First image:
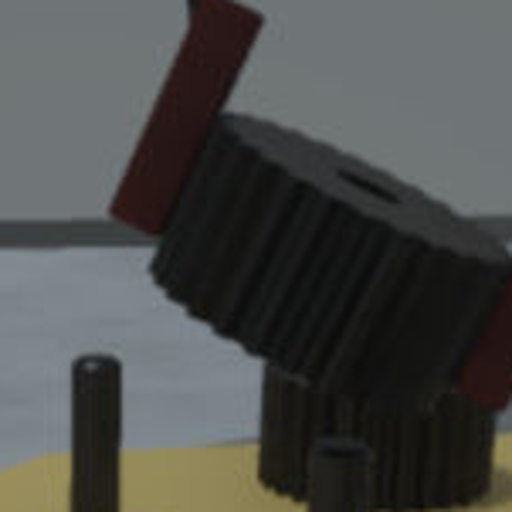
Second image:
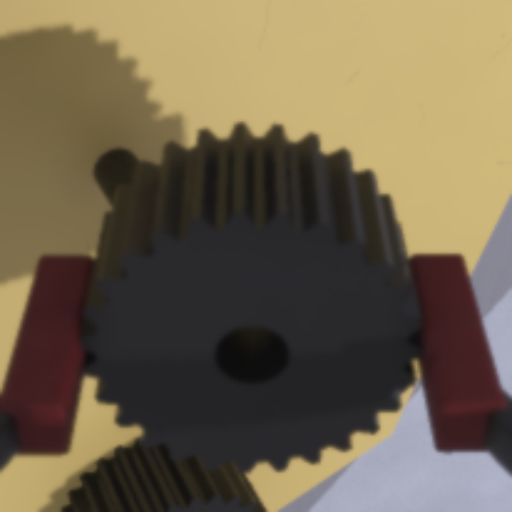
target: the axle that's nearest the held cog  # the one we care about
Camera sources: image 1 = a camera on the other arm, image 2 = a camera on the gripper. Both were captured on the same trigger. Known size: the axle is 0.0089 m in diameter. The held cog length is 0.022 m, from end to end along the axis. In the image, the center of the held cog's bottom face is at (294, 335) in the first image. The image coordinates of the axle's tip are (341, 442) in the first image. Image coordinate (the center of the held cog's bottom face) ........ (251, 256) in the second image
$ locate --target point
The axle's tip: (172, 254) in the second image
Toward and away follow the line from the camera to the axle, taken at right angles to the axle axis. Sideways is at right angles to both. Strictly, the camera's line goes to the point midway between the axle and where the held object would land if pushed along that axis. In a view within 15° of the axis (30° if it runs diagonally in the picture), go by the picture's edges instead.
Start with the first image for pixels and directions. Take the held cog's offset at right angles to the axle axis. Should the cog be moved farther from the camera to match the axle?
Yes
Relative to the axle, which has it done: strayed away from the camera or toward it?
toward
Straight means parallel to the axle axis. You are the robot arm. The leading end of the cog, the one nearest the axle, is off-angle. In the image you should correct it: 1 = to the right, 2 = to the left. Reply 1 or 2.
1
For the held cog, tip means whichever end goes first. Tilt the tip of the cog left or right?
Right
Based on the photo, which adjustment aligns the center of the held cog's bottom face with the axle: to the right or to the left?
Right
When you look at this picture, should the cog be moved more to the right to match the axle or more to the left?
right
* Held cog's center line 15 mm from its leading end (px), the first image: (343, 237)
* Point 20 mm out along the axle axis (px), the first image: (350, 306)
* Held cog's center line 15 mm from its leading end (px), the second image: (252, 320)
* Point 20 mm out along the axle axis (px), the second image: (218, 323)
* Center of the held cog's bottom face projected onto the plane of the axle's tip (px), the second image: (209, 202)
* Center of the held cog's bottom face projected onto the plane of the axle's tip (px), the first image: (287, 454)
